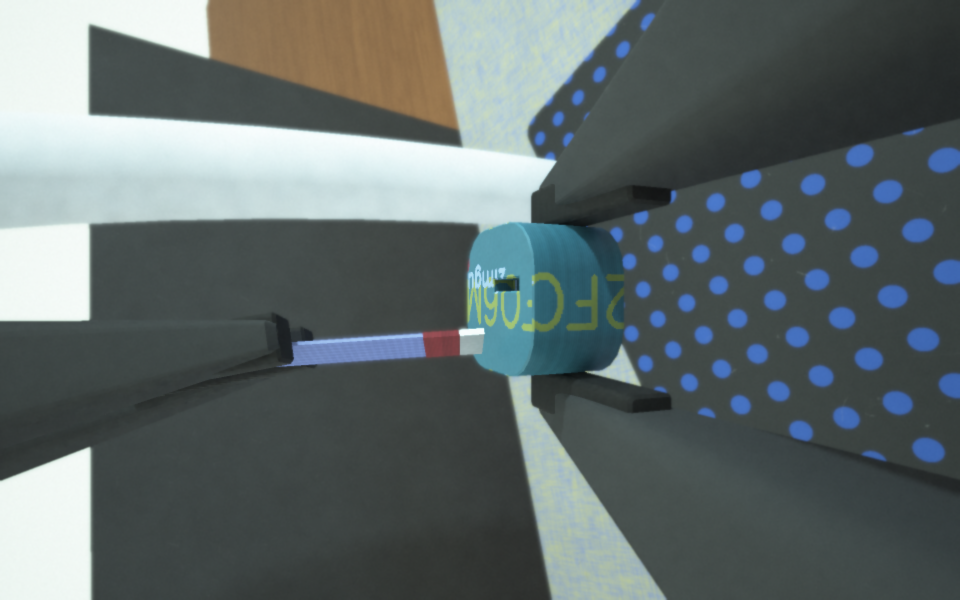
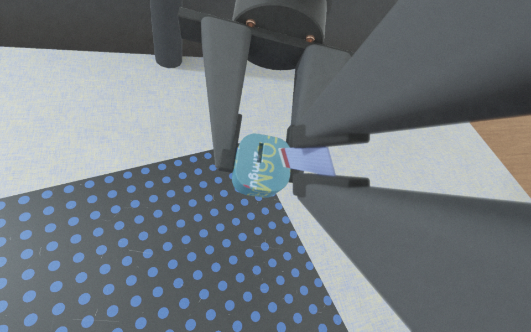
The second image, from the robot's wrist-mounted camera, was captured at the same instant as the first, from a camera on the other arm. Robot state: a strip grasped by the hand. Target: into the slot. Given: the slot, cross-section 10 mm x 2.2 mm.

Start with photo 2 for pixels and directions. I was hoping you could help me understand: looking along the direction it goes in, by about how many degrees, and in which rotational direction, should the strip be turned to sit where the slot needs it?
28° clockwise

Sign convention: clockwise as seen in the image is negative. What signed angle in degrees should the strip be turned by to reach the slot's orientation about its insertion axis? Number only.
-28

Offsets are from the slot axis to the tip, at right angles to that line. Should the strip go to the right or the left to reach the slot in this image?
The left

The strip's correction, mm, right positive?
-9.4 mm

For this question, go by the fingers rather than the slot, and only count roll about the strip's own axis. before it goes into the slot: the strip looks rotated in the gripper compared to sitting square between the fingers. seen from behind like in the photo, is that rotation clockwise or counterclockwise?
counterclockwise

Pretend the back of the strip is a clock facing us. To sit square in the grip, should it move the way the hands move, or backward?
It should move the way the hands move, 17°.

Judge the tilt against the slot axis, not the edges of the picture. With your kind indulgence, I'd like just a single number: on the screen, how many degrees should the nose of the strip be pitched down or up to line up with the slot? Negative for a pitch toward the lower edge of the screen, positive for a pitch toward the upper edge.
-19°

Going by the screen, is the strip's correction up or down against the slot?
The correction is up on the screen.
